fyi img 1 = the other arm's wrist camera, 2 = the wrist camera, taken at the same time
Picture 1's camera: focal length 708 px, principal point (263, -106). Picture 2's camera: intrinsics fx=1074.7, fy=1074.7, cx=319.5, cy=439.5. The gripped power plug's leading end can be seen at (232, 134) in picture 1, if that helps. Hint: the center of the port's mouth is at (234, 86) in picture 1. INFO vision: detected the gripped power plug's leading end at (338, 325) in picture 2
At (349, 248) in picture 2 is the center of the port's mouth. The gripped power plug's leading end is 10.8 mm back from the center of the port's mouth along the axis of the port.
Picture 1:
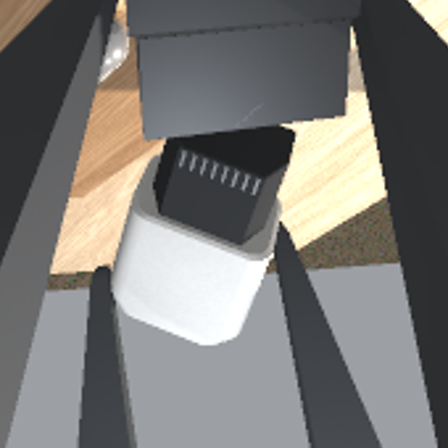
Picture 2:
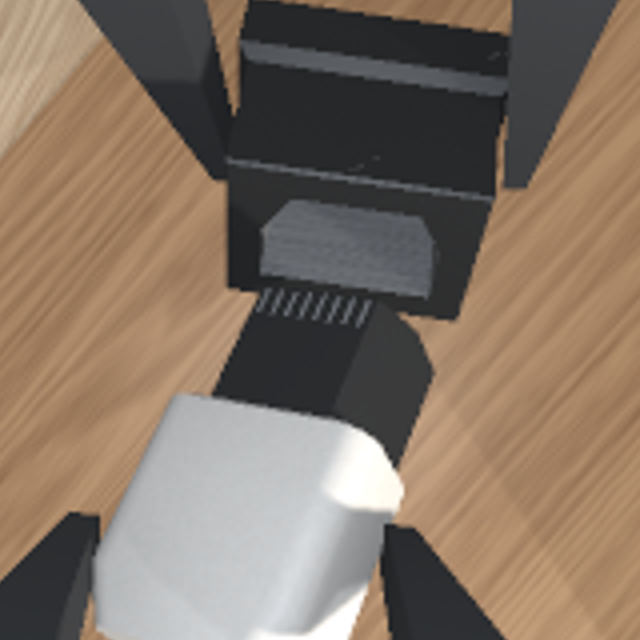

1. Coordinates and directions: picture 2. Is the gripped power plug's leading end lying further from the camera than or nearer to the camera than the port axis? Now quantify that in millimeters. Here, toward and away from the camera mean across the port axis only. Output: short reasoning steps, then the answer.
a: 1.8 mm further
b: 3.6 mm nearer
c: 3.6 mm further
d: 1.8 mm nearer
Picture 2: tip at (338, 325), port at (349, 248)
Picture 1: tip at (232, 134), port at (234, 86)
Let g be the gap along the axis, d the offset away from picture 2's camera, and s the offset to the right in picture 2
s ≈ 0.0 mm
In picture 2 it looks 9.3 mm out along the axis: 0.75 g + 0.66 d = 9.3
In picture 1 it looks 8.1 mm out along the axis: 0.84 g - 0.54 d - 0.09 s = 8.1
Solving: g = 10.8 mm, d = 1.8 mm
Answer: a
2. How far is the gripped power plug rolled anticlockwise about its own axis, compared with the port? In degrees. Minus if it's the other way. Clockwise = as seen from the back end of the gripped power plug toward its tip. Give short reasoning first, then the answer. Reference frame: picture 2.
Across its tip, its midline runs from (261, 315) to (421, 337)
Matched to the port, that would run from (255, 295) to (423, 356)
So it's rolled about 23° anticlockwise
Answer: 23
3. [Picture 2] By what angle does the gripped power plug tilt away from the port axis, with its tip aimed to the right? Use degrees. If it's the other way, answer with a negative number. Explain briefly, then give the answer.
Tip at (338, 325)
30 mm back along its center line: (242, 548)
If it were straight, that would be at (307, 550)
The difference has a component of 66.2 px to the left
At about 9.25 px/mm, that's 66.2 / 9.25 = 7.2 mm
Its back end leans asin(7.2 / 30) = 14° that way, so its tip points to the right
Answer: 14
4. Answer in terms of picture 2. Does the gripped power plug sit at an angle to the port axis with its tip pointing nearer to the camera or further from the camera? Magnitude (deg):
nearer, 8°
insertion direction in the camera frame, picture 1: [0.01, -0.95, -0.31]
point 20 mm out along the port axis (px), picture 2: (331, 380)
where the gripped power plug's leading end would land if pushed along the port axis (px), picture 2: (348, 257)
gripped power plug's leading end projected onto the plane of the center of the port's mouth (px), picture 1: (232, 81)
